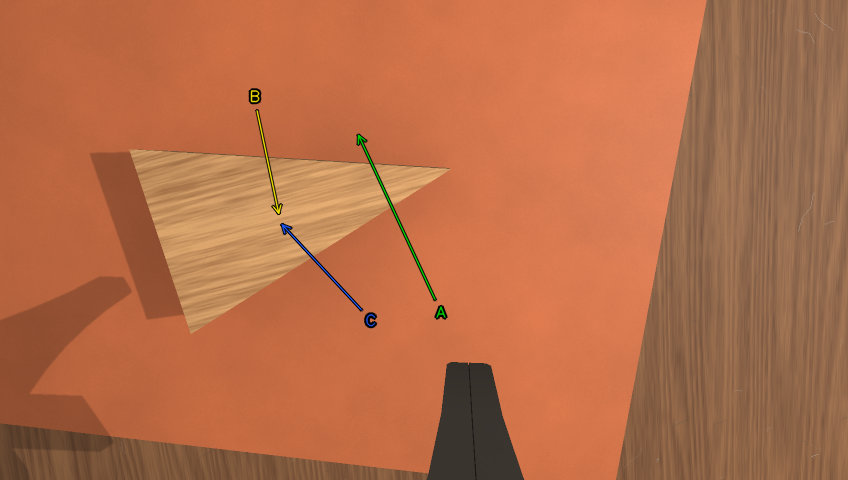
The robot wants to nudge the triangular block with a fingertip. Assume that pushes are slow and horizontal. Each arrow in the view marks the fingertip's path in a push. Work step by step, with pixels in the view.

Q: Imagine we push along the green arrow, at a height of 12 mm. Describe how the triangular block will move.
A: Center of mass: [269, 214]
Path: [435, 299] to [358, 135]
Looking along the push, its line passes 48 mm right of the center of mass.
Pushing on the right turns it counterclockwise.
Answer: It slides, and turns counterclockwise by about 30° (seen from above).
